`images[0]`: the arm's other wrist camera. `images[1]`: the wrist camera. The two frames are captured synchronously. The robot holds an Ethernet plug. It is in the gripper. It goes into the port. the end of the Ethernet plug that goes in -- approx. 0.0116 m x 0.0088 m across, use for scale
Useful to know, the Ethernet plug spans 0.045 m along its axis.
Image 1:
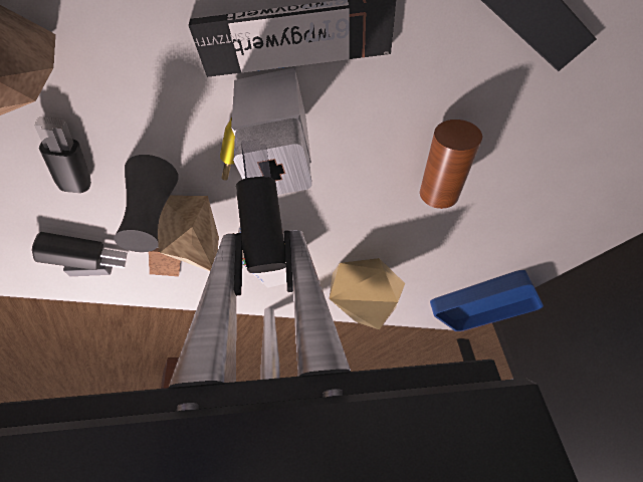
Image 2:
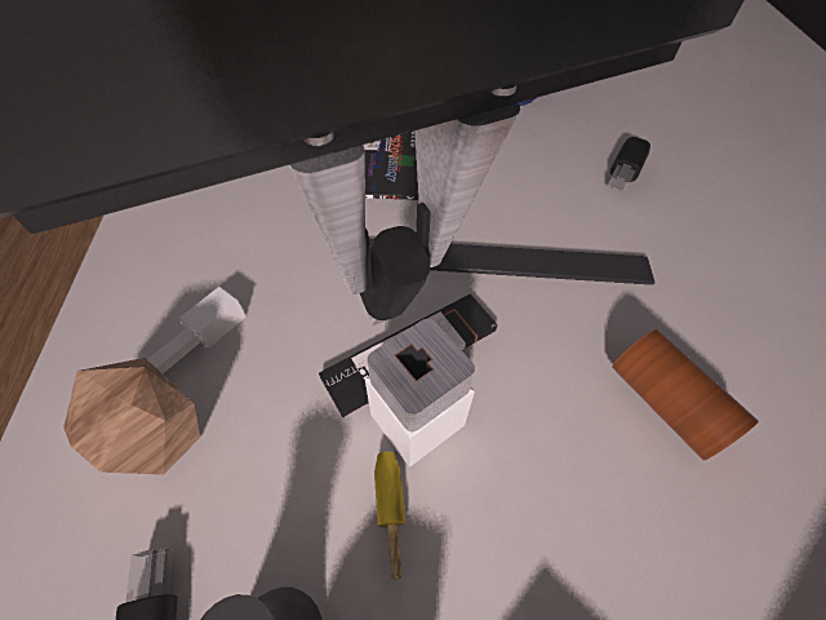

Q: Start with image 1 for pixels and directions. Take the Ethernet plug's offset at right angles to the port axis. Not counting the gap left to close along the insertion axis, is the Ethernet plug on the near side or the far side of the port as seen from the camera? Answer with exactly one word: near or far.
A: near

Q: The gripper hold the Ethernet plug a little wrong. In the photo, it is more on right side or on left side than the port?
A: Left side

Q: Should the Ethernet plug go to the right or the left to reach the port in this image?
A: The right

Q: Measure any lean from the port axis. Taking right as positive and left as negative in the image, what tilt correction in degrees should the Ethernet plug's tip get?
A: 6°

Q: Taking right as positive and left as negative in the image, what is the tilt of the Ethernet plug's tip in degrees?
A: -6°

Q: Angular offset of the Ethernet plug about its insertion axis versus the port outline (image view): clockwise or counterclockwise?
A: clockwise

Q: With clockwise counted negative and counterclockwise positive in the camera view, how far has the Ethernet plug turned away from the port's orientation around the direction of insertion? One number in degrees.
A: -12°

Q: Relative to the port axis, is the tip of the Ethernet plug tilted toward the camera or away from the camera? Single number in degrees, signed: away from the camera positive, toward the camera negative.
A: -20

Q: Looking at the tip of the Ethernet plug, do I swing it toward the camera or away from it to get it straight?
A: Away
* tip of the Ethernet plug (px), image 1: (251, 148)
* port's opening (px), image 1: (270, 171)
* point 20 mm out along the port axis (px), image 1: (271, 206)
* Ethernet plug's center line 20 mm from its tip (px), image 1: (258, 199)
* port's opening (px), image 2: (413, 362)
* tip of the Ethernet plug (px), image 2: (374, 308)
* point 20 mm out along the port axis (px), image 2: (414, 331)
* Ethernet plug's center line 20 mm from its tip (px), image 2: (384, 288)
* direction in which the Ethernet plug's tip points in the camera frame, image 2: [-0.23, 0.29, 0.93]
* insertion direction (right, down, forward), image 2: [-0.01, 0.57, 0.82]
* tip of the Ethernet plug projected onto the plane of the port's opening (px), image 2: (375, 322)
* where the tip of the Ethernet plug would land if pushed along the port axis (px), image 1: (252, 132)

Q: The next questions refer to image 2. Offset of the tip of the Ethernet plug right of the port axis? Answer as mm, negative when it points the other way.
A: -12.9

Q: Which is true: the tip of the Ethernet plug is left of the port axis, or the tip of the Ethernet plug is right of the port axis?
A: left

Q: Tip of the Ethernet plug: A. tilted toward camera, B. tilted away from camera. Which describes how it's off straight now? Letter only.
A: B

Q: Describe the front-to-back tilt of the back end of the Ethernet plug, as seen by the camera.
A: Leaning toward the camera

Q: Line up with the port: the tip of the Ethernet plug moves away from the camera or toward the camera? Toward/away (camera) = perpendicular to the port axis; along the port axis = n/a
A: toward

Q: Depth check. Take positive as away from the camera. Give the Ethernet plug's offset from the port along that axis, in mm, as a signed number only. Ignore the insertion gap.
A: +17.2
